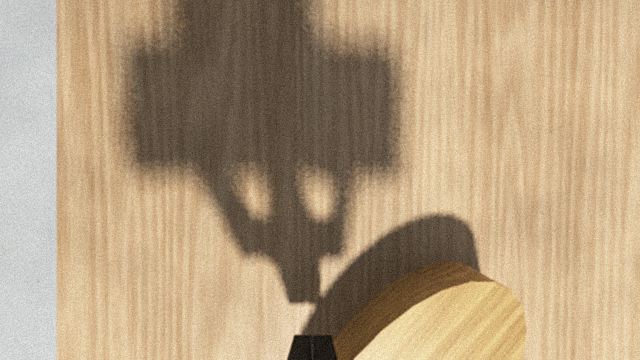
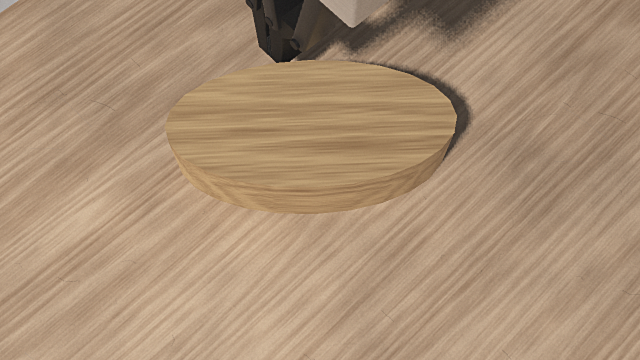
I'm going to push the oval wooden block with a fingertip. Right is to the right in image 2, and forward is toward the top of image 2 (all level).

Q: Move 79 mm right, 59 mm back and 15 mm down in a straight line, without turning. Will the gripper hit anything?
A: Yes.
